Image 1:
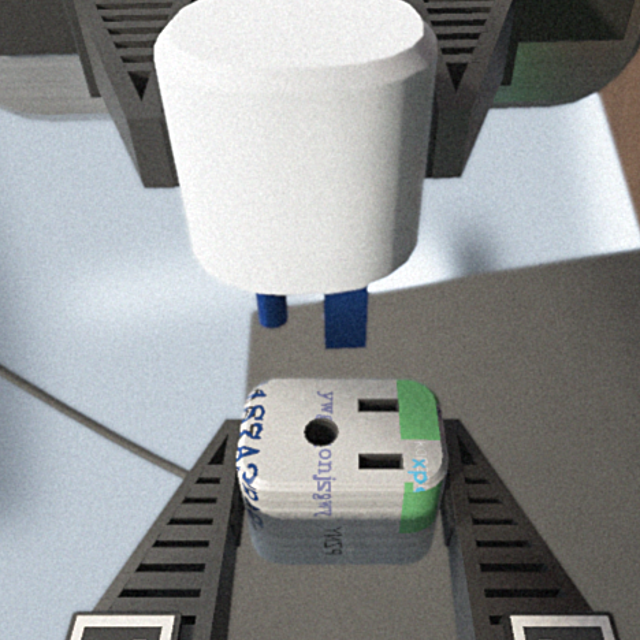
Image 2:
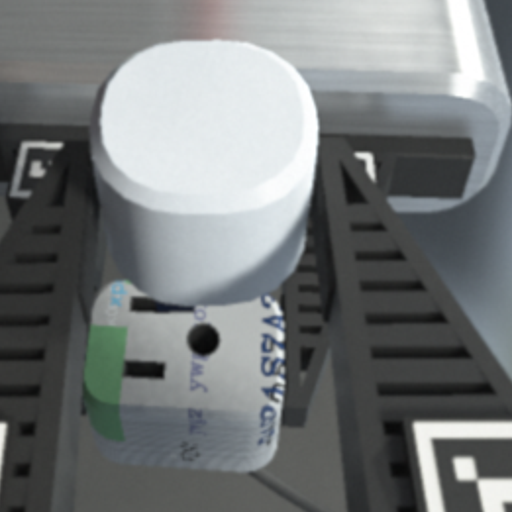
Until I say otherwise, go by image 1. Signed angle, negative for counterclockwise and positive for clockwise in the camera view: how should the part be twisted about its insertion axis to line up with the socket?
3.5°

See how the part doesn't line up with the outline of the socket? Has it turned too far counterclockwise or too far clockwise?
counterclockwise

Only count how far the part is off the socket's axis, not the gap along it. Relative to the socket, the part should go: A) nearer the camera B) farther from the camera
A

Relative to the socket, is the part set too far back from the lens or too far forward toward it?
Too far back from the lens, 1.1 mm.

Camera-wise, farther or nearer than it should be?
Farther

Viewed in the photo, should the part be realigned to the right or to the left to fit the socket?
Right
